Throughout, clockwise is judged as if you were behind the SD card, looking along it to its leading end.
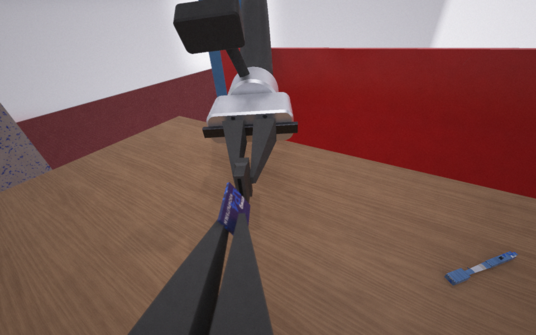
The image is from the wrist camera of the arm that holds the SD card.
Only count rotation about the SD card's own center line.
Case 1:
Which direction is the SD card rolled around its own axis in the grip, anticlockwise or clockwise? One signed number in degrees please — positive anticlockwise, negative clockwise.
28

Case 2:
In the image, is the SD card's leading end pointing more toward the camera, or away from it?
Away
